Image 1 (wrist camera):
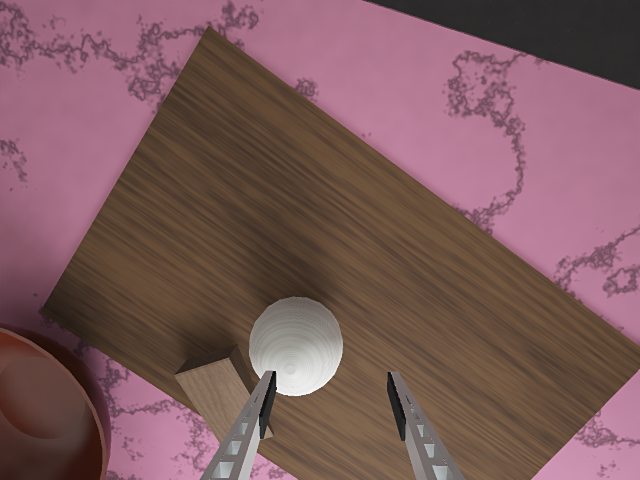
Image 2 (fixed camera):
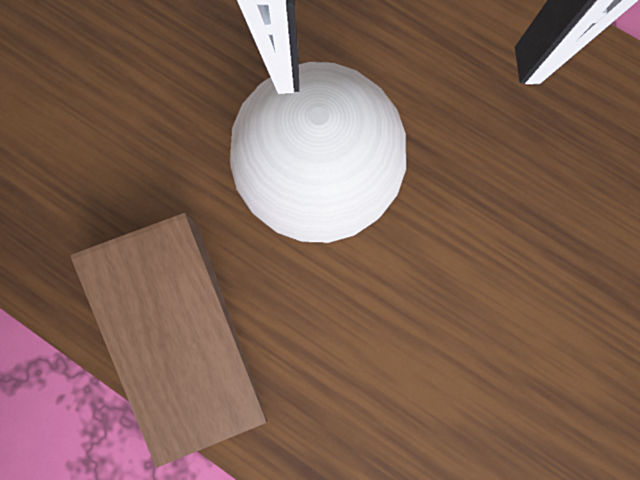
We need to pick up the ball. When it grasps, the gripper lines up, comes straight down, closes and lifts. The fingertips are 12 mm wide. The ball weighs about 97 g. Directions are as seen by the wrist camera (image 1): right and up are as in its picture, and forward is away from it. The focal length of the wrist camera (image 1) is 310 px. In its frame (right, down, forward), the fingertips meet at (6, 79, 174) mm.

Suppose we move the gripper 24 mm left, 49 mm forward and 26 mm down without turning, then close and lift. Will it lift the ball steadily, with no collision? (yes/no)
no

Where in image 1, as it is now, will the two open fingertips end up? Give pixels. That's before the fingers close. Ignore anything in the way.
(253, 385) and (339, 385)

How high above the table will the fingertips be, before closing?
41 mm
